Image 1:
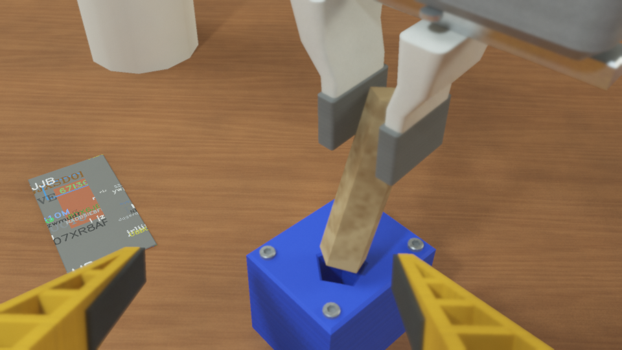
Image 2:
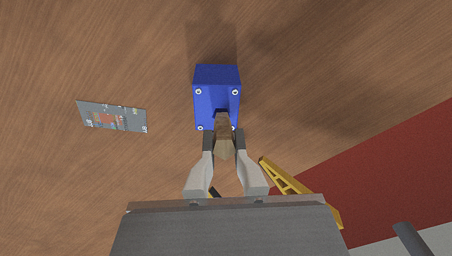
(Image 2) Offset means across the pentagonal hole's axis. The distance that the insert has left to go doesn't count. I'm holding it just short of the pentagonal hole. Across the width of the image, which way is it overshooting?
To the right.
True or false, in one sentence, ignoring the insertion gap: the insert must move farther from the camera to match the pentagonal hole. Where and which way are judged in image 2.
False, it must not move farther from the camera.
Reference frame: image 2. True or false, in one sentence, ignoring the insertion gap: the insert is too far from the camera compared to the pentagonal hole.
True, it is too far from the camera.
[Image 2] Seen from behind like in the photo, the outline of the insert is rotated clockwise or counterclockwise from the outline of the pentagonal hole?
counterclockwise
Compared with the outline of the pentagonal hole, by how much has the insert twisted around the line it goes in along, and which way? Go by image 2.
Anticlockwise, 4°.
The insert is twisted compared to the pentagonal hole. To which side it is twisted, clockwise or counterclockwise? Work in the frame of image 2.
Counterclockwise
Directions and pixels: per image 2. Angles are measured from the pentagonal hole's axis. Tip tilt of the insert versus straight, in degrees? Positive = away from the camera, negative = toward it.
+18°
